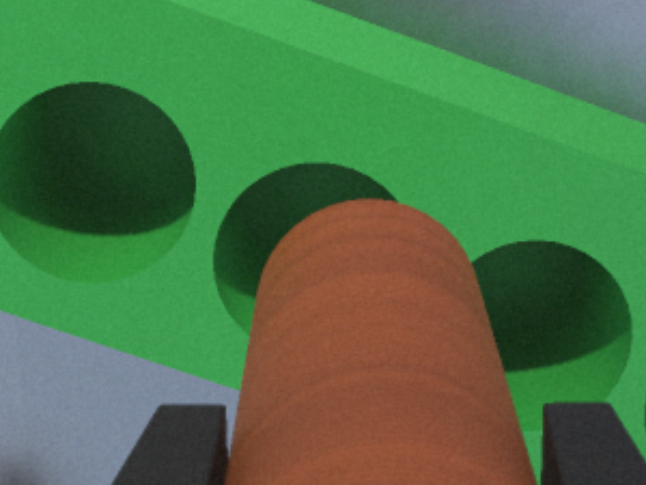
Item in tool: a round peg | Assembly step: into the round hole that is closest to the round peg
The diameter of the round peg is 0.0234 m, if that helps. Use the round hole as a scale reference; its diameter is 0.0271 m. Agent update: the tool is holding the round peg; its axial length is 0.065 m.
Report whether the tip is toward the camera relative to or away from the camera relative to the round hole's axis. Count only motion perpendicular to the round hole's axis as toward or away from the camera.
toward
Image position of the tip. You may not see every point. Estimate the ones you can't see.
(368, 298)
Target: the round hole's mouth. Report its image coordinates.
(315, 261)
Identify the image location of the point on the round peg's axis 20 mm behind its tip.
(373, 393)
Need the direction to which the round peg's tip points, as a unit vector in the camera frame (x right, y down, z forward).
[-0.04, -0.13, 0.99]
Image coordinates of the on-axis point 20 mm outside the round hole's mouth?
(312, 328)
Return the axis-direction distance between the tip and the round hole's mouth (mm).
29.2
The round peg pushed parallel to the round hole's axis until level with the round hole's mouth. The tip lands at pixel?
(362, 205)
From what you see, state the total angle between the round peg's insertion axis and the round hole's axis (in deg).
0
